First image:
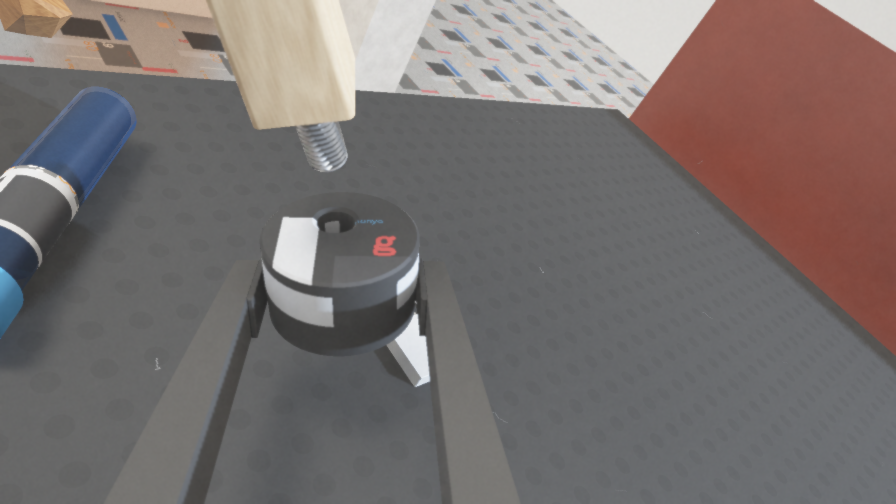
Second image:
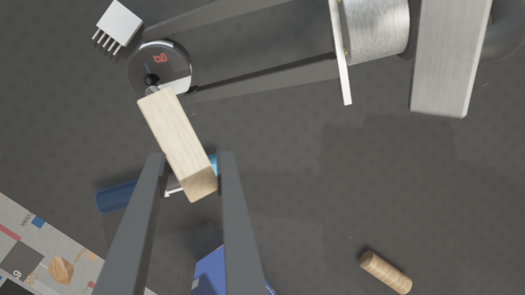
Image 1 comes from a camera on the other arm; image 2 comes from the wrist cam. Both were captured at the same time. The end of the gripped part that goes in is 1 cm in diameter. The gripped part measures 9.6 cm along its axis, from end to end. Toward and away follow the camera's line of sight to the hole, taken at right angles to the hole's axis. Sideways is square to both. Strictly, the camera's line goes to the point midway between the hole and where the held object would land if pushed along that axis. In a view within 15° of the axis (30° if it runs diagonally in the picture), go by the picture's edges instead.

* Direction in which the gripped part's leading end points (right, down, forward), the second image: [-0.45, -0.54, 0.72]
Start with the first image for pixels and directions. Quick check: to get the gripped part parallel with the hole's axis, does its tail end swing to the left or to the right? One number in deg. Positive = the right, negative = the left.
11
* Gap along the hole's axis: 20.5 mm
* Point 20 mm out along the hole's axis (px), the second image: [148, 92]
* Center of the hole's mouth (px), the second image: [152, 81]
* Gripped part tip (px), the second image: [153, 92]
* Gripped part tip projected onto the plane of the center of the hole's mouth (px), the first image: [331, 225]
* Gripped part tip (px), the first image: [328, 158]
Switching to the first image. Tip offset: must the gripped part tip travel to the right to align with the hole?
Yes
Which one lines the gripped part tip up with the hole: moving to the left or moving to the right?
Right
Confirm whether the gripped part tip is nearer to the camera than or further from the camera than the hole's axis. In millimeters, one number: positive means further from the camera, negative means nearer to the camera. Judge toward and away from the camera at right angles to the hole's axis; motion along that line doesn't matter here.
-2.8
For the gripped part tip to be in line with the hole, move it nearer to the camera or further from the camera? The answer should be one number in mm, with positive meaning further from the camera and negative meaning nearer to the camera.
2.8
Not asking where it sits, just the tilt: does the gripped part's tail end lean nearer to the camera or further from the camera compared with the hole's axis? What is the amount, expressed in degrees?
16 deg nearer
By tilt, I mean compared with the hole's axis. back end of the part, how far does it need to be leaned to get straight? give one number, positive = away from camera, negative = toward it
+16°
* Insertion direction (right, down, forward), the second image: [-0.13, -0.52, 0.84]
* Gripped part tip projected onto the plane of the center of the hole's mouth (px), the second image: [157, 81]
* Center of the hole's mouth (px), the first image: [335, 219]
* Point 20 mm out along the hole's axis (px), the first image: [333, 154]
